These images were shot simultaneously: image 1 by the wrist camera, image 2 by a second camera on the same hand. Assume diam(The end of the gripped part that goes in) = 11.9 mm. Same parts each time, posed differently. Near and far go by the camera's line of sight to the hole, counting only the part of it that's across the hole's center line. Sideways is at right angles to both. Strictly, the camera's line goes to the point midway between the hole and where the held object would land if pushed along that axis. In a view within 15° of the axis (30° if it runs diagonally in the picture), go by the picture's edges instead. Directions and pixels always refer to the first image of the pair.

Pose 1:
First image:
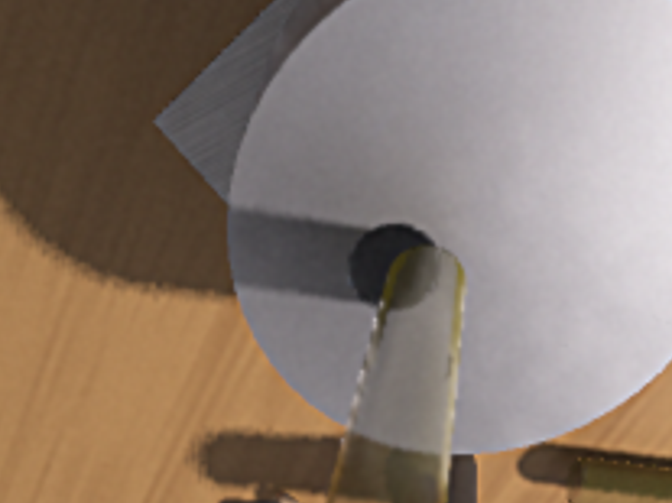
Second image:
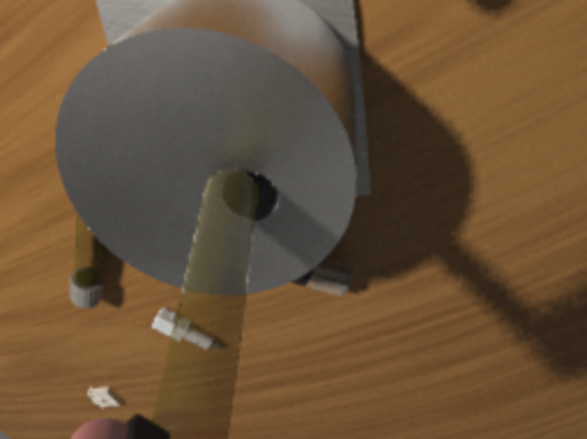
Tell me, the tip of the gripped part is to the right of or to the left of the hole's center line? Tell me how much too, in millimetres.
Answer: Right, 4.7 mm

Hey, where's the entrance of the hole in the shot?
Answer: [393, 268]

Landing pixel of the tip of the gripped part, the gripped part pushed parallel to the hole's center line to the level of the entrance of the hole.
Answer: [425, 276]

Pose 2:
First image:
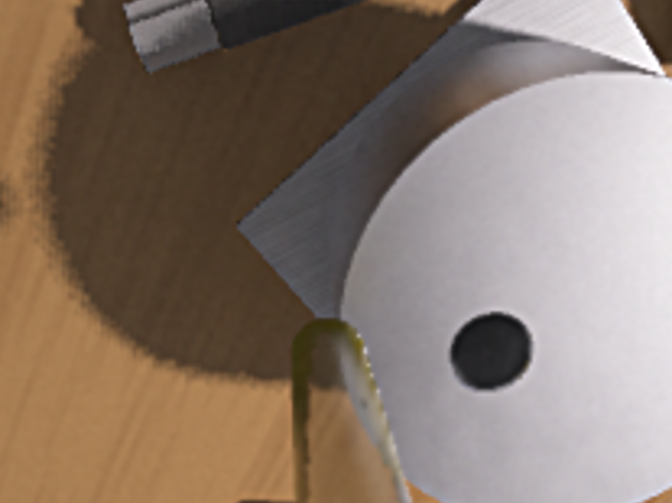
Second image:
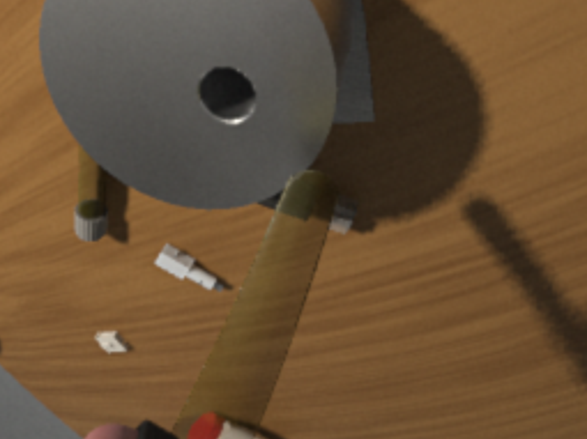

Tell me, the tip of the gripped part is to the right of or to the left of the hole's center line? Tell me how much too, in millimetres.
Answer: Left, 25.0 mm

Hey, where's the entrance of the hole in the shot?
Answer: [490, 353]

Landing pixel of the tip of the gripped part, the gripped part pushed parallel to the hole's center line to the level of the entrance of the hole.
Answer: [325, 336]

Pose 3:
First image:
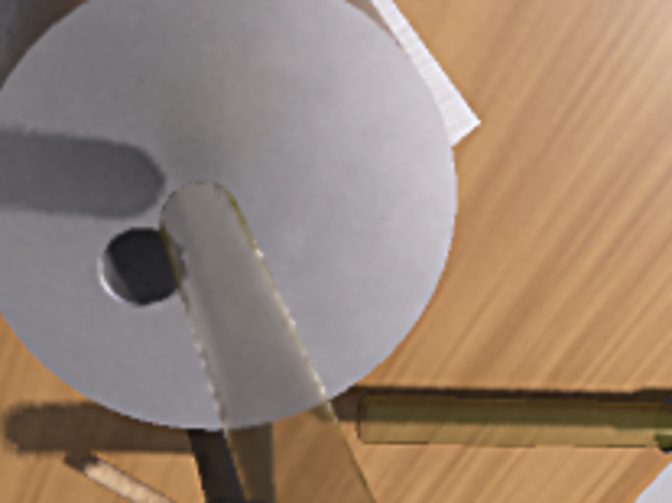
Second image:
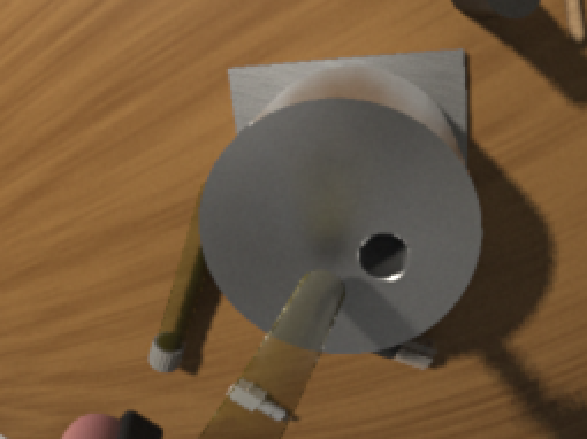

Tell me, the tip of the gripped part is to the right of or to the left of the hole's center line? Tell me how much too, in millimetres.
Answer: Right, 9.1 mm

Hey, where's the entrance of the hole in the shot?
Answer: [143, 268]

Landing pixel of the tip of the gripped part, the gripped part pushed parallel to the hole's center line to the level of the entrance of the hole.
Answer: [194, 190]
